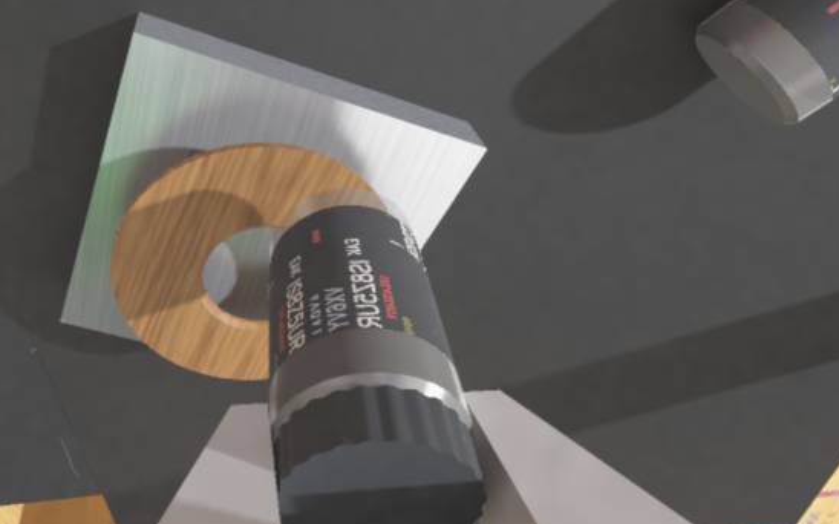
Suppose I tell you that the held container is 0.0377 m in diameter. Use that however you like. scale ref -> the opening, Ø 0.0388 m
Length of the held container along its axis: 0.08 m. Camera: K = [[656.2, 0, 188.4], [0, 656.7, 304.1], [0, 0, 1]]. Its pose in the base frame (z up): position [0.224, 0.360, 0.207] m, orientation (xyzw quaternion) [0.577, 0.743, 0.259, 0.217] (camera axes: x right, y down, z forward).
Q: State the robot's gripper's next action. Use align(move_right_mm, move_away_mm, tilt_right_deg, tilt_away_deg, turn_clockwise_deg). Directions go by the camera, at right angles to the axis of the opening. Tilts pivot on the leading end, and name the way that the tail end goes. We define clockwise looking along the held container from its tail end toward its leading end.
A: align(-23.7, 23.5, 4, 1, 0)

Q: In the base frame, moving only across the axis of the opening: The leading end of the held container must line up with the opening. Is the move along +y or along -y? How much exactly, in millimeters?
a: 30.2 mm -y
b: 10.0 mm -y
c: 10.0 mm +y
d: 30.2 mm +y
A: b

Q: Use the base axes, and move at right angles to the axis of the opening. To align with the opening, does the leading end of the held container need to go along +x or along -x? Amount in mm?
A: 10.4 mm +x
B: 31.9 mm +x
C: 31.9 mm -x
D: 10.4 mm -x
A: B

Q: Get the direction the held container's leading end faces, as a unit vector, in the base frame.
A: [-0.02, 0.07, -1.00]

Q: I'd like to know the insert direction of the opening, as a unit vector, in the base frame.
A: [0.00, 0.00, -1.00]

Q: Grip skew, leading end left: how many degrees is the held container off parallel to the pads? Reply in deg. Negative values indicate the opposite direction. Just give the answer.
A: -4

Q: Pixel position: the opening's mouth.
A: (262, 281)

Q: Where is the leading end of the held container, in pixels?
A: (340, 246)

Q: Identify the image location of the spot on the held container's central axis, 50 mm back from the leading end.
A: (359, 382)

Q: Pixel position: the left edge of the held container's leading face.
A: (277, 255)

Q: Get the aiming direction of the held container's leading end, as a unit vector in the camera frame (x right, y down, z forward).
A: [0.09, -0.64, 0.77]

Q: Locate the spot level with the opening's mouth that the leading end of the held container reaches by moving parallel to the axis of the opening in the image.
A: (328, 204)
